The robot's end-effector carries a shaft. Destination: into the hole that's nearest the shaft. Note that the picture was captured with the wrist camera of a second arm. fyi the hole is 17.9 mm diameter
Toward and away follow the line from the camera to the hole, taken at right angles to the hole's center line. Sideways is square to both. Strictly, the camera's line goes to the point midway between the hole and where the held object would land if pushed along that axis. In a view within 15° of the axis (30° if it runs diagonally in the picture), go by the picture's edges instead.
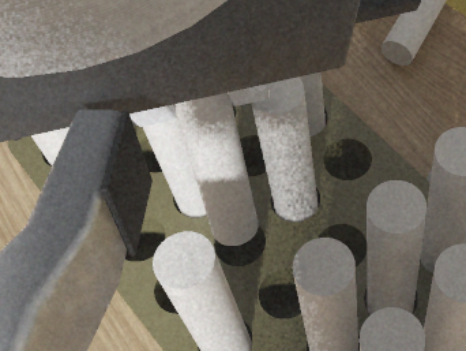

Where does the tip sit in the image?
(235, 226)
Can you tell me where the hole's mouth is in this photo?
(240, 242)
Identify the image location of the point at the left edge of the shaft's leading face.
(212, 233)
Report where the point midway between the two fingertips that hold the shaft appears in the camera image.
(202, 101)
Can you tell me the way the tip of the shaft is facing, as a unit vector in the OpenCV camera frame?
[0.04, 0.66, 0.75]
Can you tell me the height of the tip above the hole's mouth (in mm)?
10.5 mm
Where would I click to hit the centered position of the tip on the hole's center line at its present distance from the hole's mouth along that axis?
(235, 229)
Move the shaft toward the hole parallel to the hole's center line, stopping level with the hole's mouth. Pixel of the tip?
(239, 239)
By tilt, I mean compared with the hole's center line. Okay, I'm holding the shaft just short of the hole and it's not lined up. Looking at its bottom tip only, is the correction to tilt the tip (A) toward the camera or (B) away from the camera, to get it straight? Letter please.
B
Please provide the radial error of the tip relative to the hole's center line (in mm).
1.0 mm
